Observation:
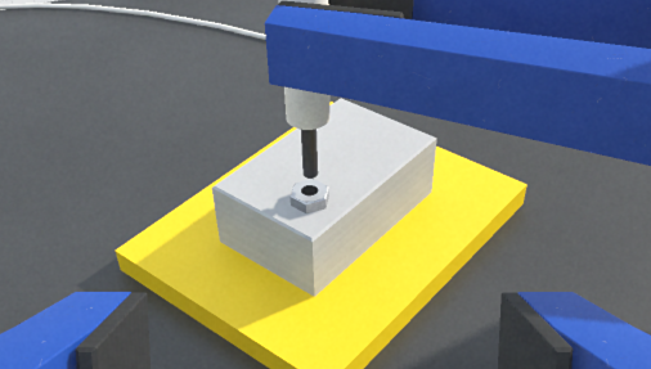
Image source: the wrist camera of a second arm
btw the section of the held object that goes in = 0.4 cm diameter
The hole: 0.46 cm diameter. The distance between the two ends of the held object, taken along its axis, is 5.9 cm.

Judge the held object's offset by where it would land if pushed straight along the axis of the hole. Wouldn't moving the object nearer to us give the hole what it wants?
Yes

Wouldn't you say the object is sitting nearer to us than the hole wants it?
No

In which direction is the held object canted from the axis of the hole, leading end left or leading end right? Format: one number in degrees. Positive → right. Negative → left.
0.0

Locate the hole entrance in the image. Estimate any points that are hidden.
(309, 190)

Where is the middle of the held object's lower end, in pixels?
(310, 175)

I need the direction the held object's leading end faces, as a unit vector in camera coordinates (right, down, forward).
[0.02, 0.72, 0.69]

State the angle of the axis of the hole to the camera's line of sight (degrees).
51.5

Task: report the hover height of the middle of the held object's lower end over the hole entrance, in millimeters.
4

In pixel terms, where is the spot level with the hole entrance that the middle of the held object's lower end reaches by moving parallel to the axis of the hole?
(311, 187)
